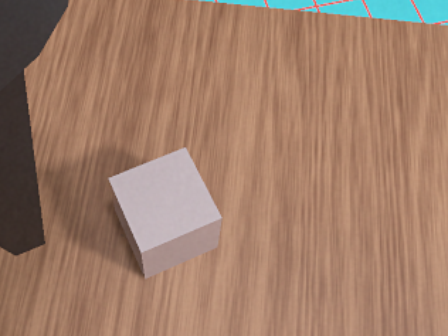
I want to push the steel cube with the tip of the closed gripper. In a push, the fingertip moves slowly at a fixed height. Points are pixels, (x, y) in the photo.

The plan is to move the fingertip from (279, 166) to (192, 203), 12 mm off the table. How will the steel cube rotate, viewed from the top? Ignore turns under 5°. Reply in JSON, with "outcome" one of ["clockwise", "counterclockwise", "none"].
{"outcome": "none"}
